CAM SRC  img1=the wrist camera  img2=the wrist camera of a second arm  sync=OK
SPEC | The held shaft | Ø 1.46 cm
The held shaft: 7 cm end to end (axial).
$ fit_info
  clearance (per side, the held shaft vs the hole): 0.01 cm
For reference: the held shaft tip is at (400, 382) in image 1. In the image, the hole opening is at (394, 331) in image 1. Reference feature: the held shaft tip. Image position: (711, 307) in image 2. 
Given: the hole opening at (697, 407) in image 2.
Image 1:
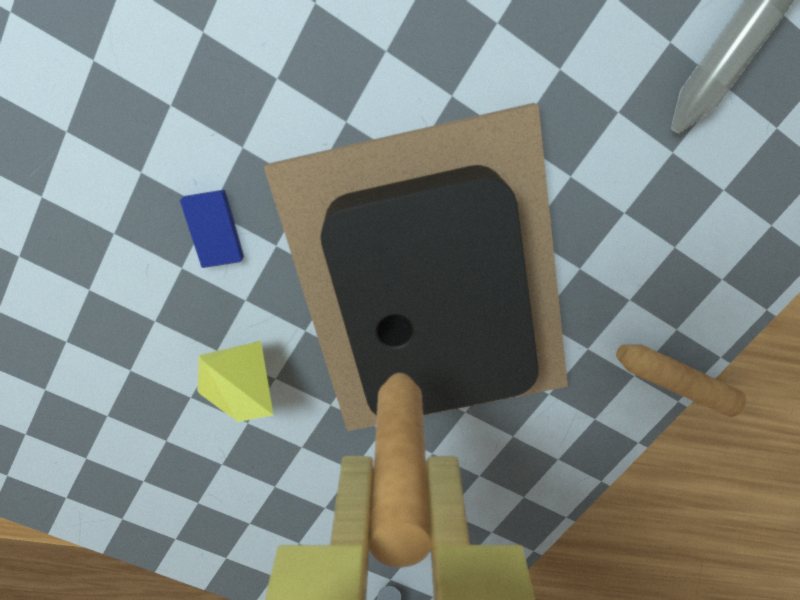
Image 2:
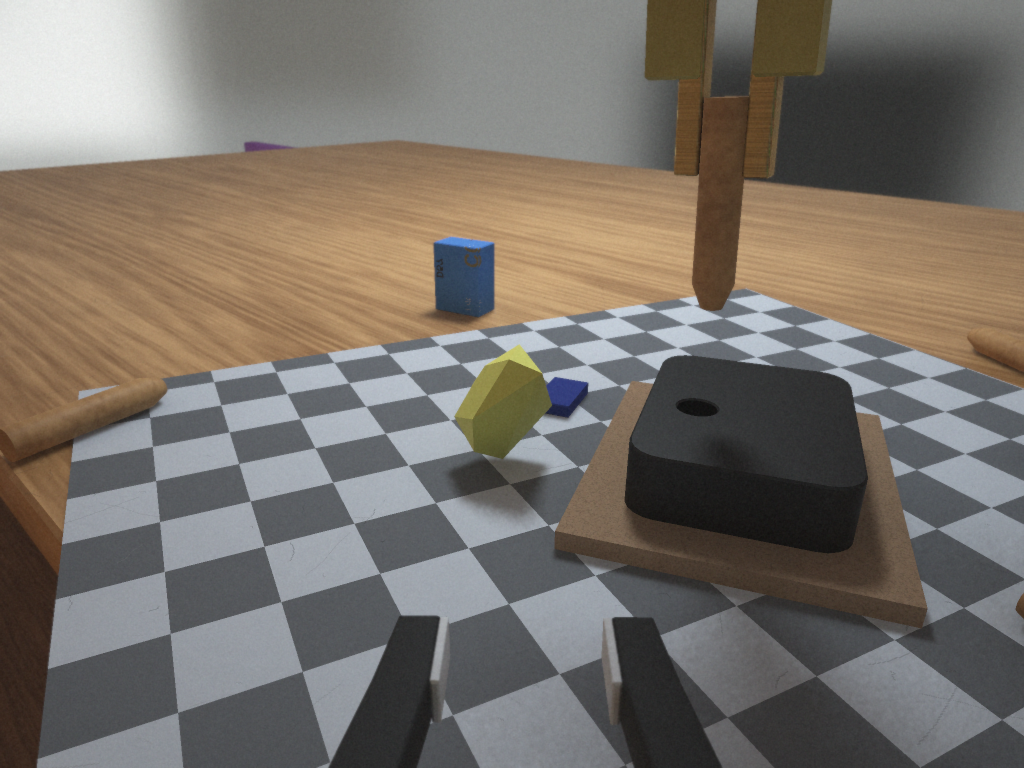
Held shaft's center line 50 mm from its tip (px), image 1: (400, 485)
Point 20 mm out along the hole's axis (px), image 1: (396, 356)
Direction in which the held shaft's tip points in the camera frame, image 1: [0.00, -0.42, 0.91]
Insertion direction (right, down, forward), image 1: [-0.04, -0.42, 0.91]
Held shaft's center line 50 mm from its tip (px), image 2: (722, 161)
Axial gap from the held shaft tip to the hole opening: 38.8 mm
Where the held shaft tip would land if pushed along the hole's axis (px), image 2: (699, 406)
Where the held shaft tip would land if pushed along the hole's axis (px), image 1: (395, 330)
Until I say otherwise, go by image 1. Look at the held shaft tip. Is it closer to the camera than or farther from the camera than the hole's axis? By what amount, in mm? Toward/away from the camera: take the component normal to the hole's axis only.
Closer, 0.7 mm
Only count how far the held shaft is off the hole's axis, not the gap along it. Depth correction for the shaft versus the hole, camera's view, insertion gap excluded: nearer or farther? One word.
farther
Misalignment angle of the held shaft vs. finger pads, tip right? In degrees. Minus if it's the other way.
0.0
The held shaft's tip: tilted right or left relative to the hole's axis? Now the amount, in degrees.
Right, 2.5°
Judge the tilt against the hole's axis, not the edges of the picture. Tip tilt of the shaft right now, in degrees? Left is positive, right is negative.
-2.5°
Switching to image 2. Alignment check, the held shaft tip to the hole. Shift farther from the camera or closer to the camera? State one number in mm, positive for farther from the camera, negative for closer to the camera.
-0.6
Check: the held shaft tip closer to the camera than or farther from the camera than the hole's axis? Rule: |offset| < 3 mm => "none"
none
